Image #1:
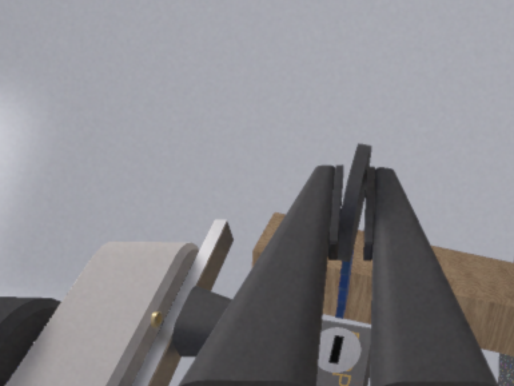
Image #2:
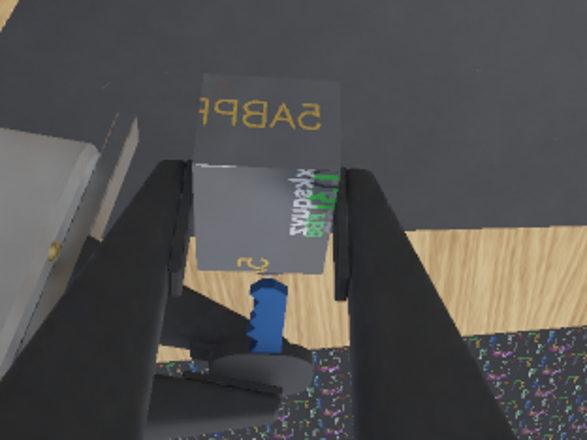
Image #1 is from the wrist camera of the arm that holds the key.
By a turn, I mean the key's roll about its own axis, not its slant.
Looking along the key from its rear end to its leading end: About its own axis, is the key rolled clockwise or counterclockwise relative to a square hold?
Clockwise
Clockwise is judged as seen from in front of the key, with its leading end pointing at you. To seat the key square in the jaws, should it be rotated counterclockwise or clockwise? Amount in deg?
8° clockwise
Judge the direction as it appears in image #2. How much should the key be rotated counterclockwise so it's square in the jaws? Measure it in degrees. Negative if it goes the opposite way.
-8
